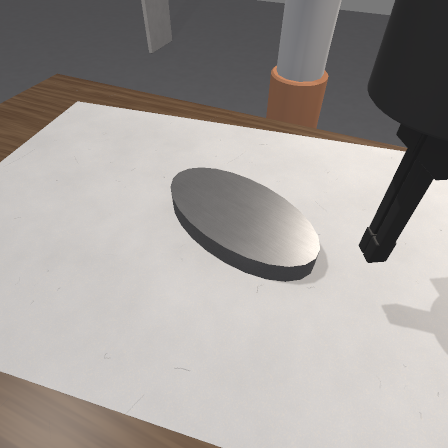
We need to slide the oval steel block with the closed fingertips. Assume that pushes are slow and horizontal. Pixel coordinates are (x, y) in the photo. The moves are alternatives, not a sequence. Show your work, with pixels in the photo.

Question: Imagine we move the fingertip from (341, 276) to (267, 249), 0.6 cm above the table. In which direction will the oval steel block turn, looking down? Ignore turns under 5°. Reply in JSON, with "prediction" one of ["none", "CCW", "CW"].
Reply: Center of mass: (238, 217)
Looking along the push, its line passes 2.0 cm left of the center of mass.
Pushing on the left turns it clockwise.
Answer: {"prediction": "CW"}

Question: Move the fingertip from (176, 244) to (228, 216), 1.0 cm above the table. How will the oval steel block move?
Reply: Center of mass: (238, 217)
Looking along the push, its line passes 0.8 cm left of the center of mass.
Pushing on the left turns it clockwise.
Answer: It slides, and turns clockwise by about 15° (seen from above).

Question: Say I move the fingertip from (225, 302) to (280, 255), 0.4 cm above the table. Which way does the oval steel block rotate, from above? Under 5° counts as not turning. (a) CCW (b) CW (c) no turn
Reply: Center of mass: (238, 217)
Looking along the push, its line passes 5.3 cm right of the center of mass.
Pushing on the right turns it counterclockwise.
Answer: a

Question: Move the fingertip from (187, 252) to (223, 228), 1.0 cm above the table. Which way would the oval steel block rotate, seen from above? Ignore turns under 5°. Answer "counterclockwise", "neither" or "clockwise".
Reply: Center of mass: (238, 217)
The line of the push goes through the center of mass.
That leaves almost no lever to turn it.
Answer: neither

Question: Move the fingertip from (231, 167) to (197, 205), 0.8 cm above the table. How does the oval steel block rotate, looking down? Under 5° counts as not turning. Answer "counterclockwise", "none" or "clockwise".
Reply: Center of mass: (238, 217)
Looking along the push, its line passes 4.5 cm right of the center of mass.
Pushing on the right turns it counterclockwise.
Answer: counterclockwise

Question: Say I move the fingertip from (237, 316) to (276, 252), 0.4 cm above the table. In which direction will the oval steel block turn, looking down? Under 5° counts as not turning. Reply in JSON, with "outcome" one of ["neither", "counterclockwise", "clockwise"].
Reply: Center of mass: (238, 217)
Looking along the push, its line passes 4.6 cm right of the center of mass.
Pushing on the right turns it counterclockwise.
Answer: {"outcome": "counterclockwise"}

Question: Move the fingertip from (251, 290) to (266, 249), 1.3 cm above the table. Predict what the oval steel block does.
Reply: Center of mass: (238, 217)
Looking along the push, its line passes 3.5 cm right of the center of mass.
Pushing on the right turns it counterclockwise.
Answer: It slides, and turns counterclockwise by about 15° (seen from above).

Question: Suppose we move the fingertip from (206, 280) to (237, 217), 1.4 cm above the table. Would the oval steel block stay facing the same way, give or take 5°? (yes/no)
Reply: Center of mass: (238, 217)
The line of the push goes through the center of mass.
That leaves almost no lever to turn it.
Answer: yes
